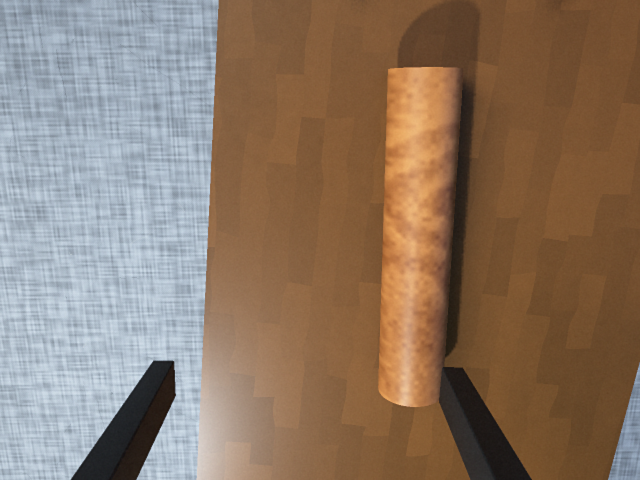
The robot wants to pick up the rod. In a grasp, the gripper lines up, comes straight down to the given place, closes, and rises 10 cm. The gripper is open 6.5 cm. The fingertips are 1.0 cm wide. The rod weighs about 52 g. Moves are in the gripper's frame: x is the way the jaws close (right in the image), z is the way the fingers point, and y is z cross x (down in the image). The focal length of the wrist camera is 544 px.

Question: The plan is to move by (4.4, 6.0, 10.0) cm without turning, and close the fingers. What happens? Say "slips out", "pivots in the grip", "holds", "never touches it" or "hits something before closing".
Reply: holds

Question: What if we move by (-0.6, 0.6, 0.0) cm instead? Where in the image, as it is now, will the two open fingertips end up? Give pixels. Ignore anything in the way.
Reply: (150, 401) and (412, 407)

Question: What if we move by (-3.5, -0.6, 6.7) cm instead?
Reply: (123, 267) and (304, 271)

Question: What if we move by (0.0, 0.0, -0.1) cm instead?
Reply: (174, 381) and (441, 387)

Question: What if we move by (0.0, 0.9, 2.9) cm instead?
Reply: (200, 357) and (416, 362)
